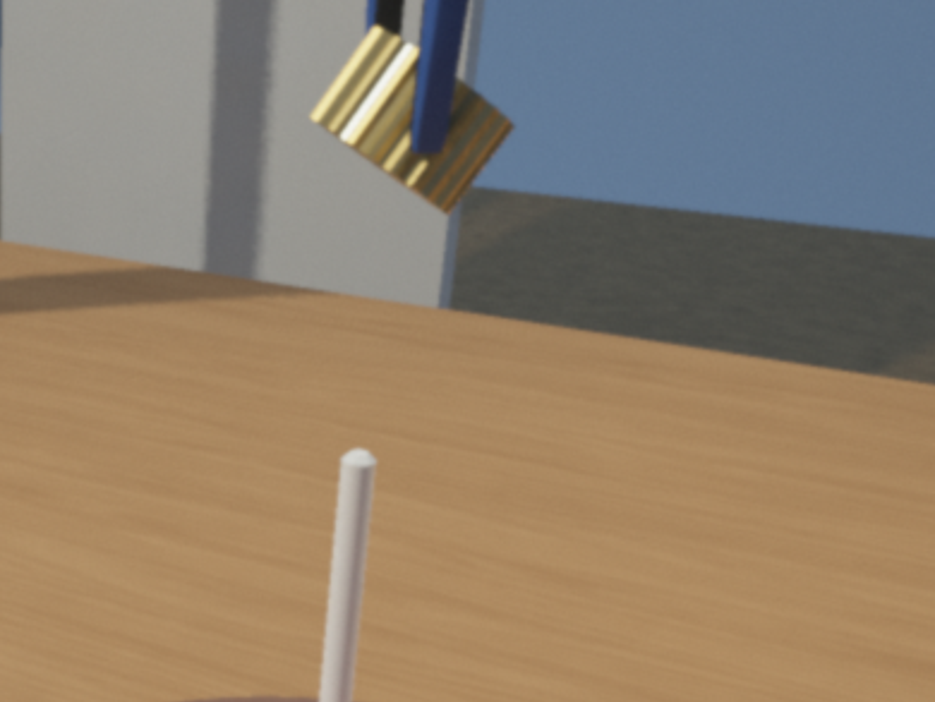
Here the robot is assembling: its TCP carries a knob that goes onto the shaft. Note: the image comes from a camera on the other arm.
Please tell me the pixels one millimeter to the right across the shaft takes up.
6.2
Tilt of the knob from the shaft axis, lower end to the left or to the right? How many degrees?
Left, 32°
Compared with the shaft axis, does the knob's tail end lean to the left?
No
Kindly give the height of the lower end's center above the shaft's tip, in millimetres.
45.1 mm
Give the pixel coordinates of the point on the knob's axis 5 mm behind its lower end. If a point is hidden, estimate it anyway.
x=399, y=138
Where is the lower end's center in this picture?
x=378, y=166
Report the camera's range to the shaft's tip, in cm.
27.5 cm
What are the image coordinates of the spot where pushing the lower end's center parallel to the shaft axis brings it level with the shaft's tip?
x=352, y=440
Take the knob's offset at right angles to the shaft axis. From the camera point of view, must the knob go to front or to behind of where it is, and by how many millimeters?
To front, 6.0 mm
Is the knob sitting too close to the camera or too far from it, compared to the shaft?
Too far
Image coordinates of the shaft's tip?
x=359, y=452
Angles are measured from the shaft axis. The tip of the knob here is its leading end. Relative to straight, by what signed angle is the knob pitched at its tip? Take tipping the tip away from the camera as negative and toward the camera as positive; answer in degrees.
+11°
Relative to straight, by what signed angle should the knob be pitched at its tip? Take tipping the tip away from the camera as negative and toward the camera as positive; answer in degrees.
-11°
